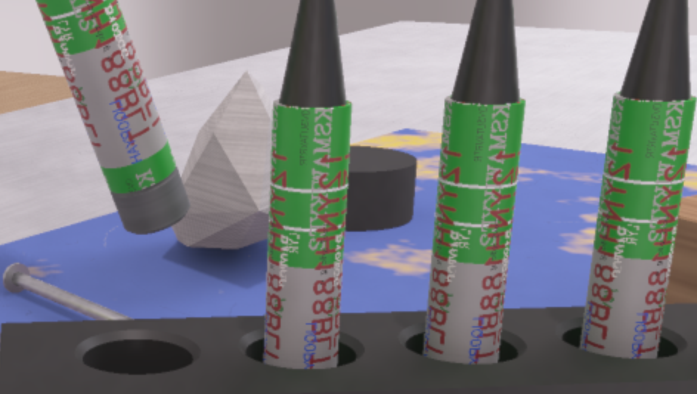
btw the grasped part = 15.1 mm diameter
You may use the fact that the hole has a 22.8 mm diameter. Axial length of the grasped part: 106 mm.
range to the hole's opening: 24.7 cm
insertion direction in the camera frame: [0.01, 0.94, 0.34]
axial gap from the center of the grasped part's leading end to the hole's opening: 22.6 mm
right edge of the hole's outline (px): [193, 351]
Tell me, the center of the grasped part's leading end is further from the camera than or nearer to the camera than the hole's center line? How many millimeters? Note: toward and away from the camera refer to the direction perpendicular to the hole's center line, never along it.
further, 20.6 mm
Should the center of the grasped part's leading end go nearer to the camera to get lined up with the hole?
yes
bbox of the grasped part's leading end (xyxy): [129, 204, 187, 234]
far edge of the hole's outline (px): [138, 332]
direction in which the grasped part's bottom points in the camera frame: [0.34, 0.83, 0.45]
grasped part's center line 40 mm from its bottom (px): [93, 45]
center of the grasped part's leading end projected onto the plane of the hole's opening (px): [158, 318]
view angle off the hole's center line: 69 degrees
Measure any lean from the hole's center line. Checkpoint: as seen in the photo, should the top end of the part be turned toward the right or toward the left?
right
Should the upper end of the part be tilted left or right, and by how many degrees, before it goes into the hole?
Right, 19 degrees
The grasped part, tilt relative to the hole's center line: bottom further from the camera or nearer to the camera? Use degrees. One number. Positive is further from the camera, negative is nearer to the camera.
9
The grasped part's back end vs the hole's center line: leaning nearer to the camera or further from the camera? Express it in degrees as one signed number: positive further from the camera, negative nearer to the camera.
-9
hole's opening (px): [137, 351]
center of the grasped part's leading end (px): [158, 219]
